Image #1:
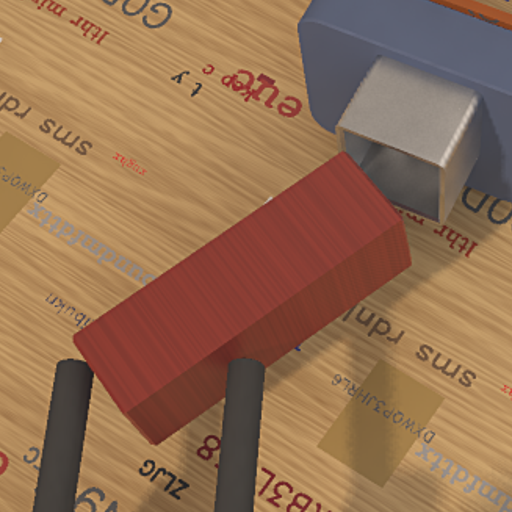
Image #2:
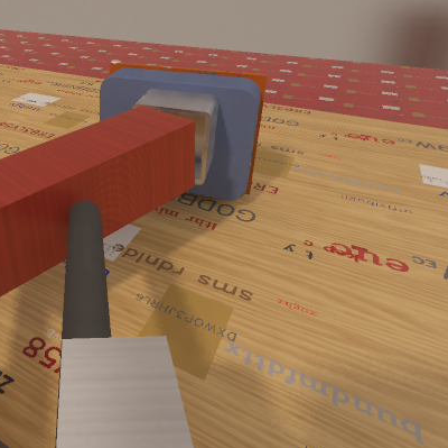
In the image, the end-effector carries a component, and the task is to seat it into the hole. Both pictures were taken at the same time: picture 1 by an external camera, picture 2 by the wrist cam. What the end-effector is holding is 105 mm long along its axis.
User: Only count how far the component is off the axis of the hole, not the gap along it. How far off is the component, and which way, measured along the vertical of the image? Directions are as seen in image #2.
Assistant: 7.0 mm toward the top
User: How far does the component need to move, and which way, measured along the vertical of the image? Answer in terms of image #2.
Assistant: 7.0 mm toward the bottom
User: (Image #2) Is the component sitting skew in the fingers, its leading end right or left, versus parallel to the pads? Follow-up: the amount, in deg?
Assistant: 52 degrees right
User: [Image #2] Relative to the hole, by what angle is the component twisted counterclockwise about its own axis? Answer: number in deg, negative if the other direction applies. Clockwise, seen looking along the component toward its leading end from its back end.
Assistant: +3
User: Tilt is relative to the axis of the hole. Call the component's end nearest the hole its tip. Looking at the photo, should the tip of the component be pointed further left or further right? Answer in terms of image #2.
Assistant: It should be pointed further left.
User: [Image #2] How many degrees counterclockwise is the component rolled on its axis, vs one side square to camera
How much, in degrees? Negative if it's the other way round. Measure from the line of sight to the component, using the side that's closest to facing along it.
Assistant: -35
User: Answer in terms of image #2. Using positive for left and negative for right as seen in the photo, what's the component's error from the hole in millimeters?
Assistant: -3.5 mm
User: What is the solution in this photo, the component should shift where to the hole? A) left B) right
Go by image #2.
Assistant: A
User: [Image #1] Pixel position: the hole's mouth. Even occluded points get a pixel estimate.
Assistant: [391, 177]
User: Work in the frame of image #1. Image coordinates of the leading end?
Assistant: [380, 207]
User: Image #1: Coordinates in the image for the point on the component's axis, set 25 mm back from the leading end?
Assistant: [318, 250]
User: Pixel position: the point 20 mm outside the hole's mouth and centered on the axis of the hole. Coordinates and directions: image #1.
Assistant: [365, 224]
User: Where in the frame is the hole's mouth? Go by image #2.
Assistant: [167, 144]
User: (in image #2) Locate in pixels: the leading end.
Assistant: [169, 144]
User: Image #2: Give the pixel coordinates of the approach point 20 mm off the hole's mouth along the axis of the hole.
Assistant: [158, 159]
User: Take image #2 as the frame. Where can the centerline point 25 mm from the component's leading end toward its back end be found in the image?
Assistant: [130, 161]
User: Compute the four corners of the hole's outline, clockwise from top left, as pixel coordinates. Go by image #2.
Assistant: [136, 108], [205, 117], [199, 180], [134, 168]
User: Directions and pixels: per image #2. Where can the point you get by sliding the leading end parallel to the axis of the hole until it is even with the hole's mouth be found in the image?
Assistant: [175, 132]
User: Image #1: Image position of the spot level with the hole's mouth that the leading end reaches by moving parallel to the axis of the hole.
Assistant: [400, 170]
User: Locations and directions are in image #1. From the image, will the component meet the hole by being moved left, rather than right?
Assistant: Yes
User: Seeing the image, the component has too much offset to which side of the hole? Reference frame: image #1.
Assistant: The right
